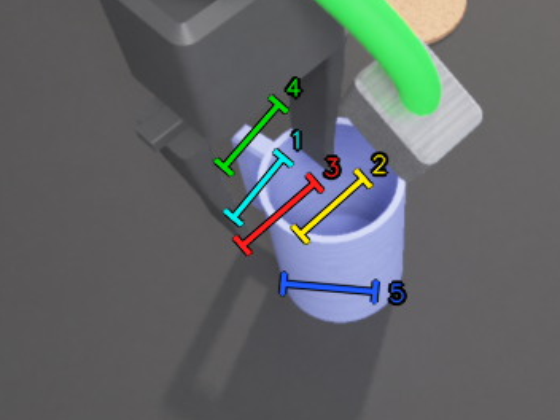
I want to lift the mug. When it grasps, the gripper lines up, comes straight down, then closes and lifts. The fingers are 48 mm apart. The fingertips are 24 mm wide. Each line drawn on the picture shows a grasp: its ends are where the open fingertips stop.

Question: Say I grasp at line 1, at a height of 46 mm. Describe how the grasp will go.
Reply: It's held firmly, and lifts cleanly.
